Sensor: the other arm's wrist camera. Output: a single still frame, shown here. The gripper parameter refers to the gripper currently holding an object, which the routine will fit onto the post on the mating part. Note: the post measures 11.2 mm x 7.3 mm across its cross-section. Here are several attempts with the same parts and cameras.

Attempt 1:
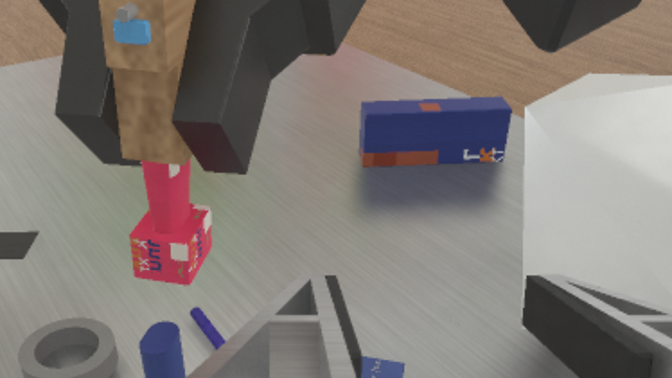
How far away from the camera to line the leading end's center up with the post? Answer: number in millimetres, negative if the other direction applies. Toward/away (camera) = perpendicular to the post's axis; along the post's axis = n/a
-13.7
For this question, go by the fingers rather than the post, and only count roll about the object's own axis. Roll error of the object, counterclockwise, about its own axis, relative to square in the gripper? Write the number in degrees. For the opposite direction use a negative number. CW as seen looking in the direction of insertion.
0.0
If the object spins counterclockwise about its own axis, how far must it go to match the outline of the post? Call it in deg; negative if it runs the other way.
-2.8
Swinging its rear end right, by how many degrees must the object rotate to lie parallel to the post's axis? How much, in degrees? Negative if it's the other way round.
-2.8
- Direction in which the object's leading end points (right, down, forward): [-0.02, 0.82, 0.58]

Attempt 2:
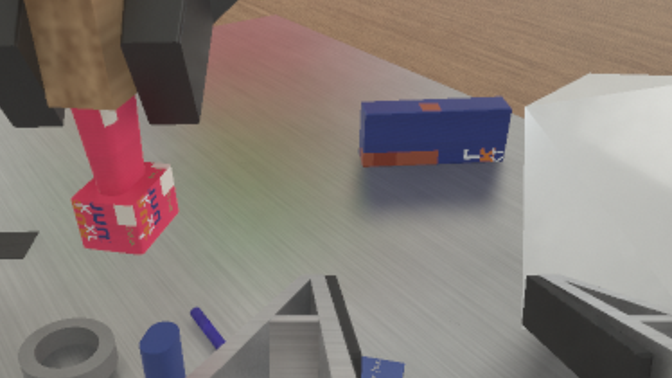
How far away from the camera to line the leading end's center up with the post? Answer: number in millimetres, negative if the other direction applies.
-1.8
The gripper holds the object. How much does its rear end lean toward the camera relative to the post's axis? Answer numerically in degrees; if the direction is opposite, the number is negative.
-0.7
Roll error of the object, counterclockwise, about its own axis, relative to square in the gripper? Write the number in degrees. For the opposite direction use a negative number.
-17.1
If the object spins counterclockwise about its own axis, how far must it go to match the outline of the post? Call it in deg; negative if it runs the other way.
2.3
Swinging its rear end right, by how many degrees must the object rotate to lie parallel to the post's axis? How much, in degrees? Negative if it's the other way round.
2.6
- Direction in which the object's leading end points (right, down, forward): [0.07, 0.81, 0.58]

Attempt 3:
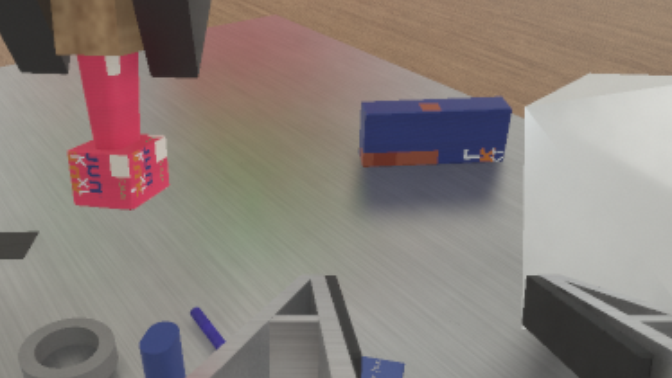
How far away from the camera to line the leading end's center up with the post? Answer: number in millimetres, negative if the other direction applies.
-8.8
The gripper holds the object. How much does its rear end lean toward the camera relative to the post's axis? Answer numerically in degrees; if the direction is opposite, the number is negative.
-10.5
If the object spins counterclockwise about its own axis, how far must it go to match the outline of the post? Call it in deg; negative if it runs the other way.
1.2
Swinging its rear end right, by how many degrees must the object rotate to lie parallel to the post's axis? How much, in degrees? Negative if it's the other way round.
-3.4
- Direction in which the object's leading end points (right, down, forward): [0.01, 0.91, 0.42]

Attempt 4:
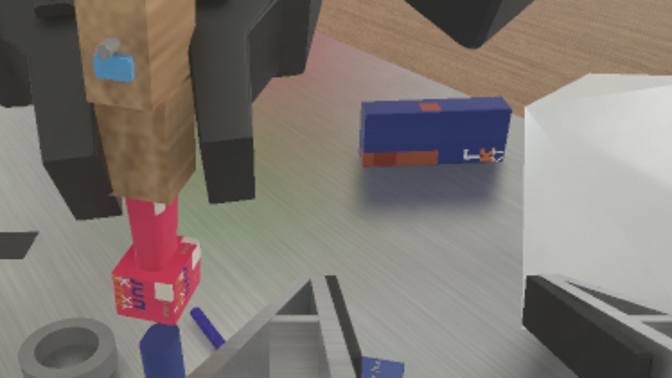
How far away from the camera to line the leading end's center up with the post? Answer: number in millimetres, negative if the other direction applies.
-2.7
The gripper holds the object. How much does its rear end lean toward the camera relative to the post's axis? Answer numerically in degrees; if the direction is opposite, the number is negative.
2.2
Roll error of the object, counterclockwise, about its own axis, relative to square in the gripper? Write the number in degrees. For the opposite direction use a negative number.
-21.1
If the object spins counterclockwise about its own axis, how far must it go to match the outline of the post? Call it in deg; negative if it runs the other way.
-1.7
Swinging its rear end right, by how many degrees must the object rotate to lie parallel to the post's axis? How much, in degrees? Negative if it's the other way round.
-3.6
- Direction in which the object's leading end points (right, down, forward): [-0.05, 0.80, 0.60]

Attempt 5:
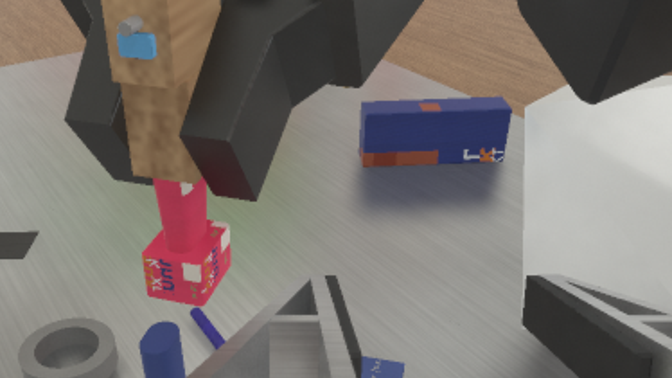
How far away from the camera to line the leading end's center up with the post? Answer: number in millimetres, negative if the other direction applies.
-5.2
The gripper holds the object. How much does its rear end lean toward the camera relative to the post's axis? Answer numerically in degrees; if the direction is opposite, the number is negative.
0.6
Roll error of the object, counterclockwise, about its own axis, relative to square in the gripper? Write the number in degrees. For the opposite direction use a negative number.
0.0
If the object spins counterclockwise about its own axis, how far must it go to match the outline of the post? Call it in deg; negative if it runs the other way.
2.2
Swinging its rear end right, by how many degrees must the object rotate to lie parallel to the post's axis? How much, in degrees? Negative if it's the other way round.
-1.2
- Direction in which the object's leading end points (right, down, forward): [0.00, 0.81, 0.59]

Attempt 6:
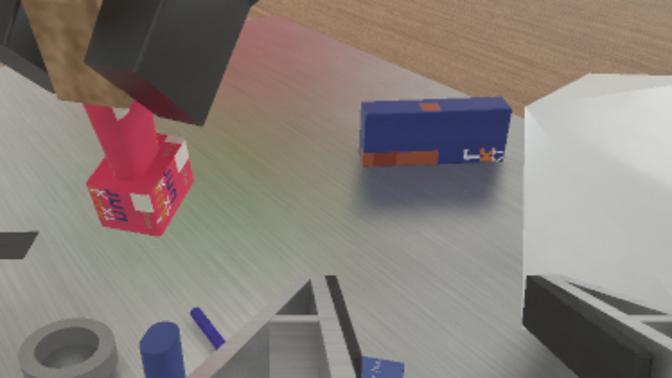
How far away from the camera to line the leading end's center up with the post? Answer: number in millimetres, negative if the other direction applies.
-3.6
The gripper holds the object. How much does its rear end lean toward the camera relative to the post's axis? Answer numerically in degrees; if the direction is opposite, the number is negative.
12.4
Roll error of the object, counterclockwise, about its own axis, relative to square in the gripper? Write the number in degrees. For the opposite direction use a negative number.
6.6
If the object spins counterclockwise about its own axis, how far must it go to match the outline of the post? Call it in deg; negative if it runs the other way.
3.6
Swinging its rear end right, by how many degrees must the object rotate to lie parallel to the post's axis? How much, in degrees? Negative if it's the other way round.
6.1
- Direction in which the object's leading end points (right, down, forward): [0.08, 0.65, 0.75]

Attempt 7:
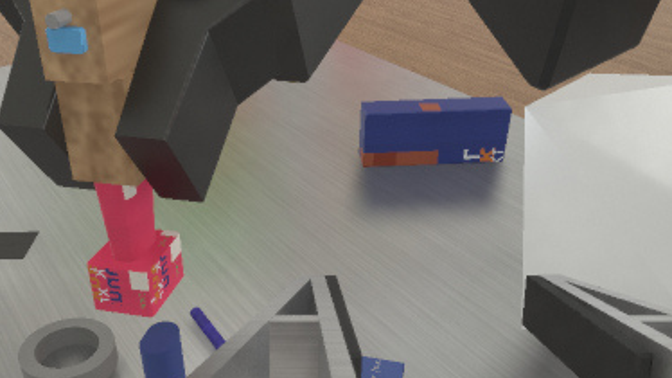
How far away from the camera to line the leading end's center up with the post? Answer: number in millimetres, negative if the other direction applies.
-1.5
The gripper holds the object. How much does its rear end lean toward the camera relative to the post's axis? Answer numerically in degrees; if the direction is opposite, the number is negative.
-3.2
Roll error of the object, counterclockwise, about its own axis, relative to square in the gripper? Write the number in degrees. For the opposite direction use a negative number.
0.0
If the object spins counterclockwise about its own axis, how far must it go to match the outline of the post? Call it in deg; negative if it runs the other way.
0.0
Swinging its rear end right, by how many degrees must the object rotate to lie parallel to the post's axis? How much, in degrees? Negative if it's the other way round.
-1.1
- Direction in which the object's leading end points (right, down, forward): [0.02, 0.84, 0.54]

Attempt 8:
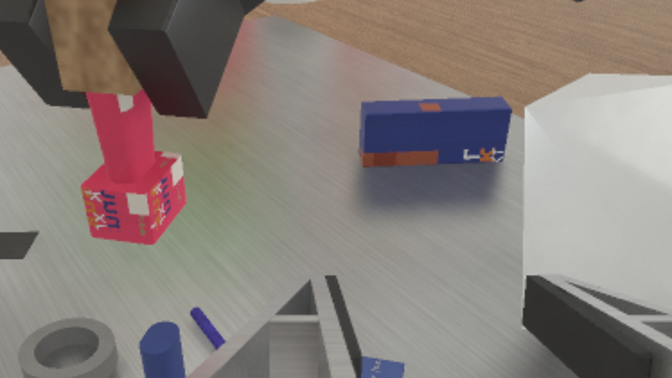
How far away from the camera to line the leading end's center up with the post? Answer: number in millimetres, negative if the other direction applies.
0.0
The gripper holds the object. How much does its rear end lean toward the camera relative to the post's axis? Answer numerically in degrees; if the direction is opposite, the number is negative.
0.0
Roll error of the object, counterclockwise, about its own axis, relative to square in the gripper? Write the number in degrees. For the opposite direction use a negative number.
0.0
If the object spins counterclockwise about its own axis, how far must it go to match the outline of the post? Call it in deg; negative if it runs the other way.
0.0
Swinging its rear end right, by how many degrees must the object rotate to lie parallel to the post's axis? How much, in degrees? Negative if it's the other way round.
0.0
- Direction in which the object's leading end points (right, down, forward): [0.02, 0.81, 0.58]
